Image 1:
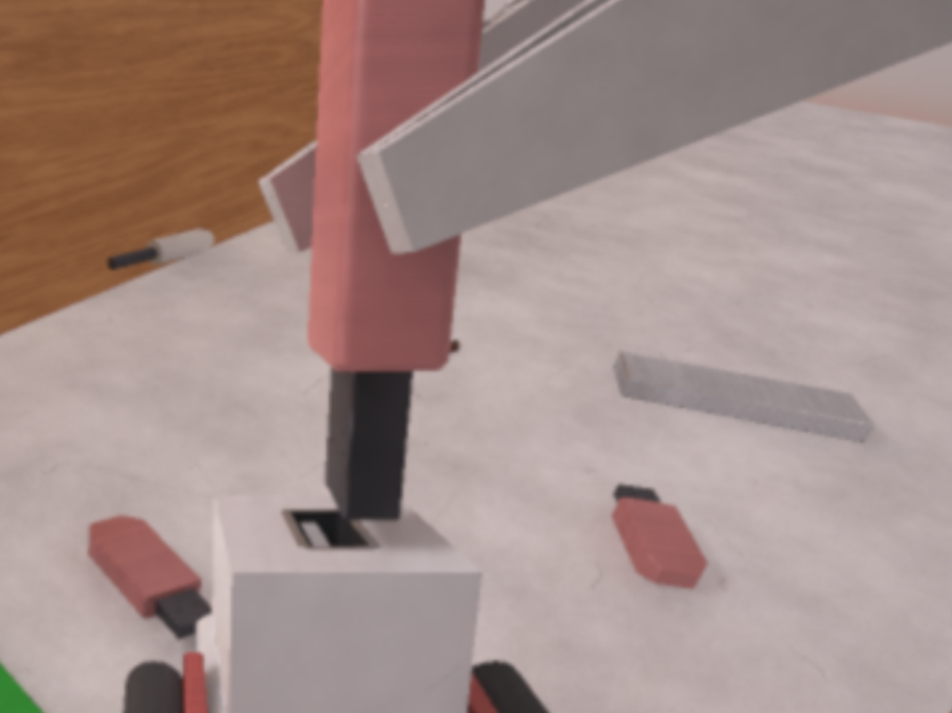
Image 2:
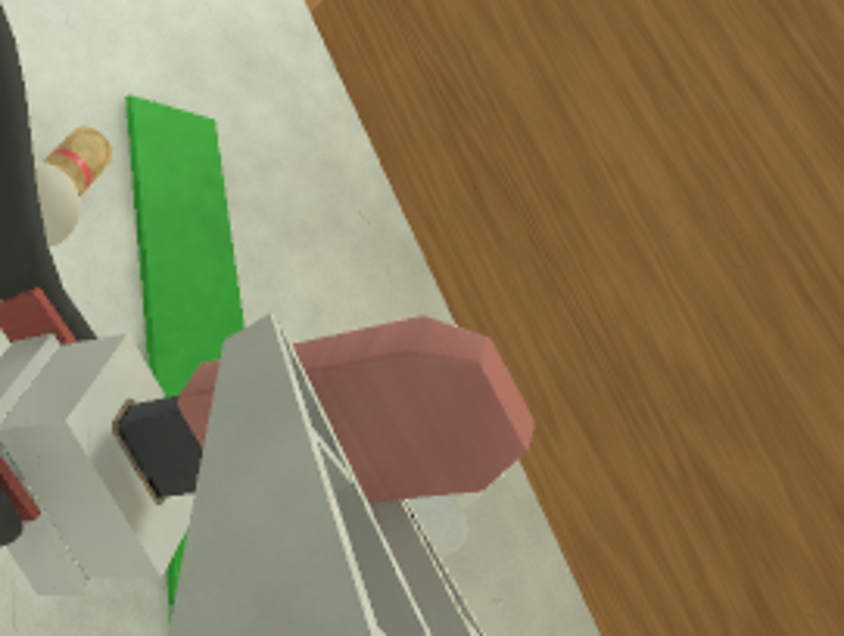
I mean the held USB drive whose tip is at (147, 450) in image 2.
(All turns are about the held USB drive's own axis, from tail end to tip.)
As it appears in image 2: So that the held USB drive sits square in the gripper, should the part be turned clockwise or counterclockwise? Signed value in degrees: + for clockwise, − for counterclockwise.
-12.9
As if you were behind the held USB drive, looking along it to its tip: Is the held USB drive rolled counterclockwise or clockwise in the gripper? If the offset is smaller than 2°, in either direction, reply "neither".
clockwise
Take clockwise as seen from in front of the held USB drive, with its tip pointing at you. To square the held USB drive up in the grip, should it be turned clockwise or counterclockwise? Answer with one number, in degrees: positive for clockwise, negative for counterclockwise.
12.9
